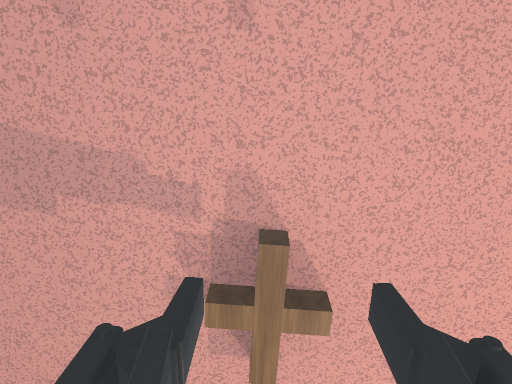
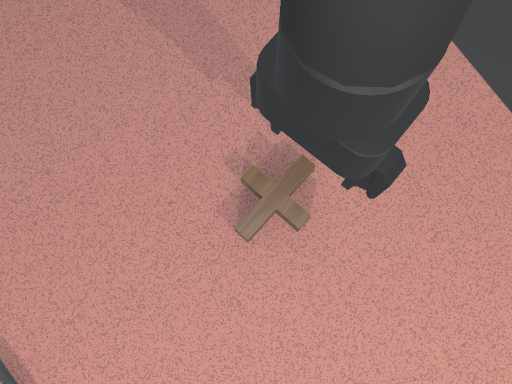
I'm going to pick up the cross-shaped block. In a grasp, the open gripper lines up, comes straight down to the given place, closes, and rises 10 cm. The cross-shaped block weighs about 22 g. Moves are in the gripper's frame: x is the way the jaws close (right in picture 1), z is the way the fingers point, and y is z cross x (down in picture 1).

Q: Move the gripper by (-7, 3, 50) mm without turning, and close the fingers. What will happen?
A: It's held firmly, and lifts cleanly.

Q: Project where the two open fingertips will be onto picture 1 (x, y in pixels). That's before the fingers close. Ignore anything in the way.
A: (207, 244) and (327, 247)

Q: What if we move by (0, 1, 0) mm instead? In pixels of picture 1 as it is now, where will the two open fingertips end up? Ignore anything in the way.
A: (203, 298) and (369, 303)

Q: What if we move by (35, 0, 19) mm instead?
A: (293, 272) and (440, 277)

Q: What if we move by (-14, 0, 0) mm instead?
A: (166, 294) and (332, 300)
